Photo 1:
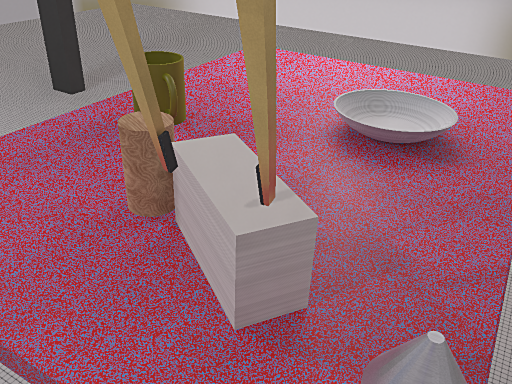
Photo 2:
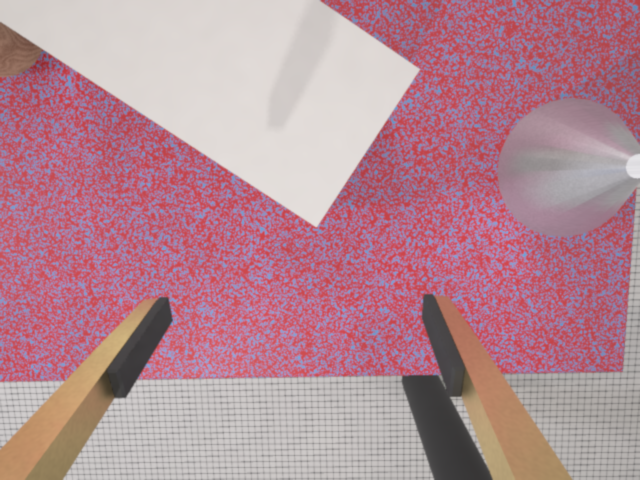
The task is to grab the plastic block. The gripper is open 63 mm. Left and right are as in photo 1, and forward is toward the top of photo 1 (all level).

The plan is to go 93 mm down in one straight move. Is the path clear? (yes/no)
yes
